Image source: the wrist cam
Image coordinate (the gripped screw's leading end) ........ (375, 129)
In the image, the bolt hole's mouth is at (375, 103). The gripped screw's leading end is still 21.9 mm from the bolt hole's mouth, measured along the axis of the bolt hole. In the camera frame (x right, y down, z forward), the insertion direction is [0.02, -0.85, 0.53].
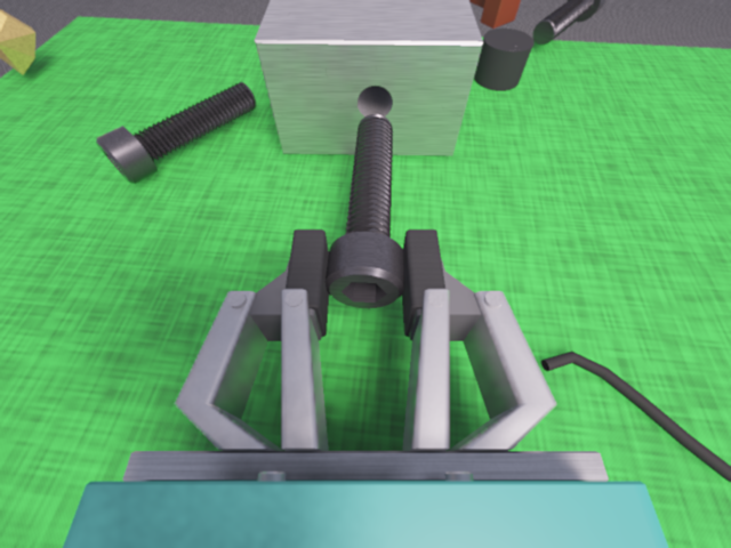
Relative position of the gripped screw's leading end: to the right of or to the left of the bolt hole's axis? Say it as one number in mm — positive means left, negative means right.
-0.2

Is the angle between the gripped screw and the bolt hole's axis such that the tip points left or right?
Right

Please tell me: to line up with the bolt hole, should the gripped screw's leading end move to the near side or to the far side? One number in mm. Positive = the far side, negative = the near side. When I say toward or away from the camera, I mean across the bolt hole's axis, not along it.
1.1
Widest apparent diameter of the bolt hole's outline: 36 px
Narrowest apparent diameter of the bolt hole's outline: 34 px
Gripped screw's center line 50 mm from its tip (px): (369, 215)
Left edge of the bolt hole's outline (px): (357, 103)
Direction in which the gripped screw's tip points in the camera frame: [0.06, -0.85, 0.53]
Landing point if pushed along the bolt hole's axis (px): (375, 101)
